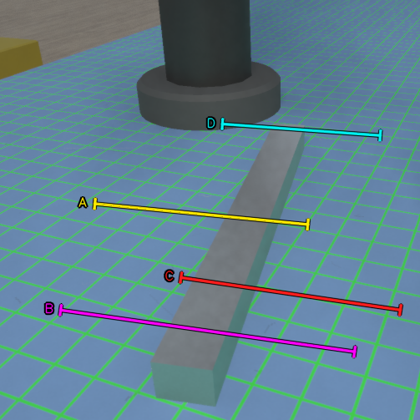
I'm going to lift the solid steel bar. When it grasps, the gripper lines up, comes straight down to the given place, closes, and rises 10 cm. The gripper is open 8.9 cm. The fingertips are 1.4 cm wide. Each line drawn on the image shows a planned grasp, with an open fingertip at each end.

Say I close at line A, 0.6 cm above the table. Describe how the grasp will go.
It's held firmly, and lifts cleanly.
